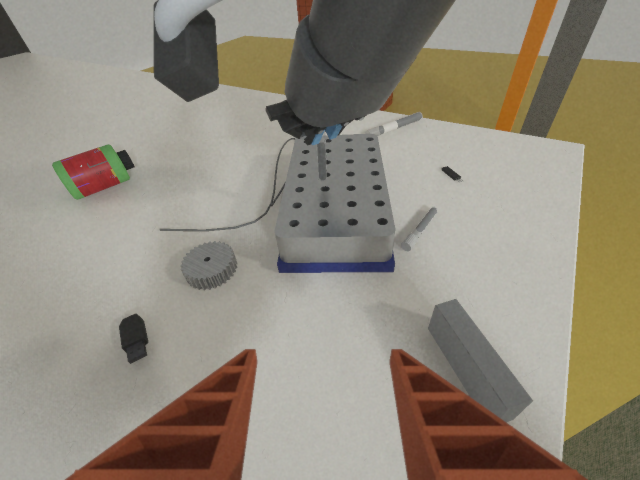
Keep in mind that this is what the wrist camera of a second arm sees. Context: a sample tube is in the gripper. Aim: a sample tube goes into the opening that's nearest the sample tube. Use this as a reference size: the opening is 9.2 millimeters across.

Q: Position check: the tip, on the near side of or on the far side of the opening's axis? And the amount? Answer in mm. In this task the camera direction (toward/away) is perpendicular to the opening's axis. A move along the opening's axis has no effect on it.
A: 3 mm to the far side

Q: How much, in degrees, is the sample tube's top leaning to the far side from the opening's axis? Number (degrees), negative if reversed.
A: -1.7
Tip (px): (322, 179)
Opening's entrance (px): (325, 188)
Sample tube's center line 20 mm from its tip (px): (321, 161)
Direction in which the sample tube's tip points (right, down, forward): [0.05, 0.71, 0.70]
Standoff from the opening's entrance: 10 mm
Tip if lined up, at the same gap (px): (324, 180)
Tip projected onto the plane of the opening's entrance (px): (323, 187)
